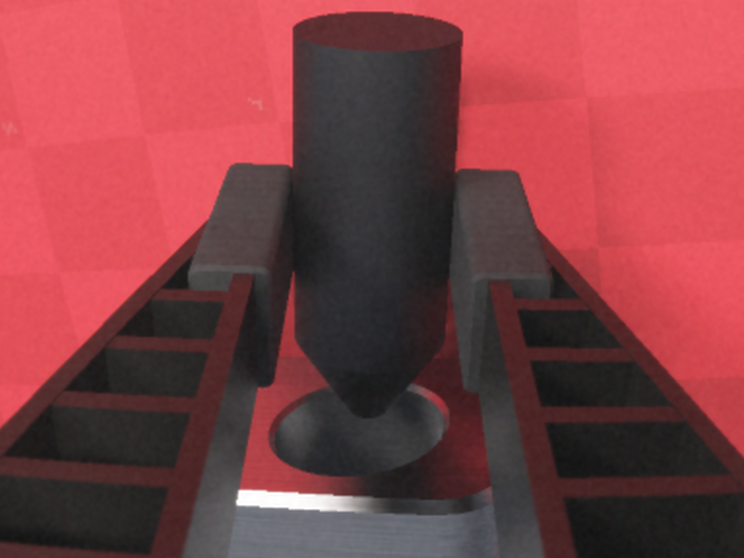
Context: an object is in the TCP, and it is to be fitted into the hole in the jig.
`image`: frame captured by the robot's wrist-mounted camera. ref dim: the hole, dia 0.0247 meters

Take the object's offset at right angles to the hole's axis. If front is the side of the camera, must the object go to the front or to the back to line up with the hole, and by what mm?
To the front, 3.5 mm.
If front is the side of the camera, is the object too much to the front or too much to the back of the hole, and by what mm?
Too much to the back, 3.5 mm.
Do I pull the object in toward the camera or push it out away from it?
Pull it in toward the camera, 3.5 mm.
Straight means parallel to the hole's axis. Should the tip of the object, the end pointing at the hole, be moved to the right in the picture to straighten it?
Yes
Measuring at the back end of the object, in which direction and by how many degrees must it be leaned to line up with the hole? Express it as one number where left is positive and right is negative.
+7.5°
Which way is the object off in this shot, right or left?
It's off to the right.
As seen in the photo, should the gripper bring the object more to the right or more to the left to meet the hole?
It should bring it more to the left.
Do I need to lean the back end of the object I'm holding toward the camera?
No.
